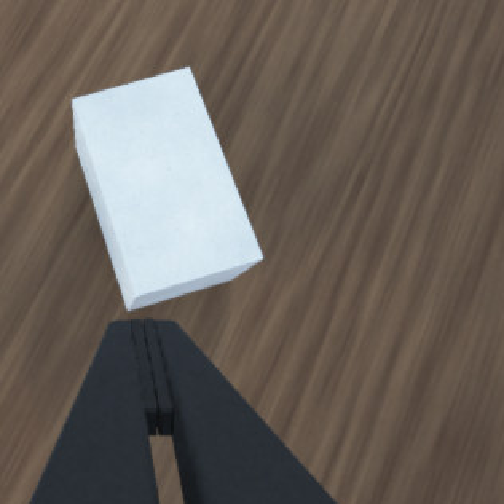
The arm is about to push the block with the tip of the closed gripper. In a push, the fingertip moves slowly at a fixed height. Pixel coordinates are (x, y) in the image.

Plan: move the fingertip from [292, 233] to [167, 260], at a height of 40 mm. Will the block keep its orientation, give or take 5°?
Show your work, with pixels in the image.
In the image, it goes mostly left.
The center of mass is at [156, 195]. Projected to the push's height, it's at [160, 185].
The push's line passes below the center of mass.
Pushing left, below the center of mass, turns it clockwise.
Answer: No.
